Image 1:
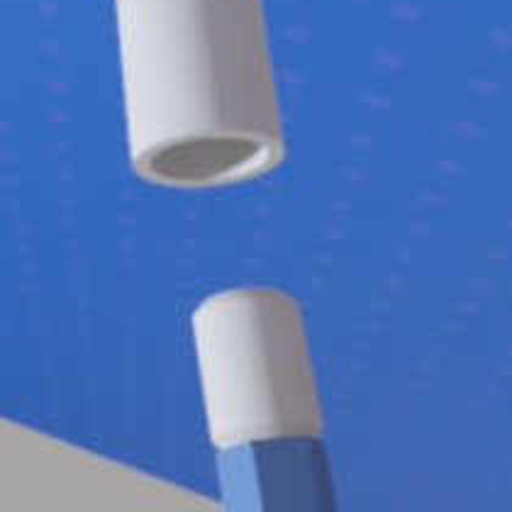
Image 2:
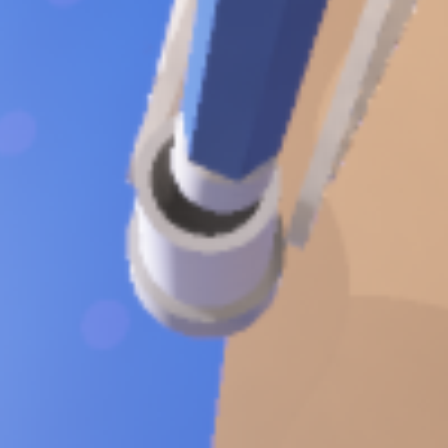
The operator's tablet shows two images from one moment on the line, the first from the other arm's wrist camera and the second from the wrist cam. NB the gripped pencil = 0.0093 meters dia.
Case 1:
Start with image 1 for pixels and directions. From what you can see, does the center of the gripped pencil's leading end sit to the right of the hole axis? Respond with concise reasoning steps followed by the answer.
Leading end at [244, 300], hole at [208, 159]
Gap along the axis ≈ 13.0 mm
Pushed straight in, it lands at [225, 163]
Its miss has a component of 16.8 px to the right
Scale that way ≈ 10.67 px/mm
Offset = 16.8 / 10.67 = 1.6 mm
Final answer: Yes
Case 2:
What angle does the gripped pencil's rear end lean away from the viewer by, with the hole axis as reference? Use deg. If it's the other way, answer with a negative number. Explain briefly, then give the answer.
If it were straight, the gripped pencil would be seen about 75° from end-on
It's seen about 74° from end-on
Its rear end leans 75 - 74 = 1° toward the viewer, so its leading end points away from the viewer
Final answer: -1
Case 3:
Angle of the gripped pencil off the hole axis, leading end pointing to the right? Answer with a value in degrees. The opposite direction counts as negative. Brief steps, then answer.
Leading end at [244, 300]
10 mm back along its center line: [264, 417]
If it were straight, that would be at [259, 418]
The difference has a component of 5.1 px to the right
At about 11.84 px/mm, that's 5.1 / 11.84 = 0.4 mm
Its rear end leans asin(0.4 / 10) = 2° that way, so its leading end points to the left
Final answer: -2
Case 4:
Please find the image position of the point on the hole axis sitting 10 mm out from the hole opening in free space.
[221, 265]
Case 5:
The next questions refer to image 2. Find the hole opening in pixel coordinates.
[207, 179]
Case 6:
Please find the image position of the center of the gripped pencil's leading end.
[222, 164]
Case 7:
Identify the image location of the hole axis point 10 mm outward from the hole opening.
[208, 155]
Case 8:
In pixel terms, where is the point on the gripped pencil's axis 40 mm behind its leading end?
[251, 37]
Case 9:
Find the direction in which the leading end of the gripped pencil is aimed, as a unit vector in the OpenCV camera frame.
[0.04, 0.40, 0.91]
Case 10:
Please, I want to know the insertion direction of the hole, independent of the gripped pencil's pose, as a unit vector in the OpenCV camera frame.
[0.08, 0.39, 0.92]
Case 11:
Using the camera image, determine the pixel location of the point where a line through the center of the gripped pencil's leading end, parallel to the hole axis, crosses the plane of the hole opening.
[221, 196]
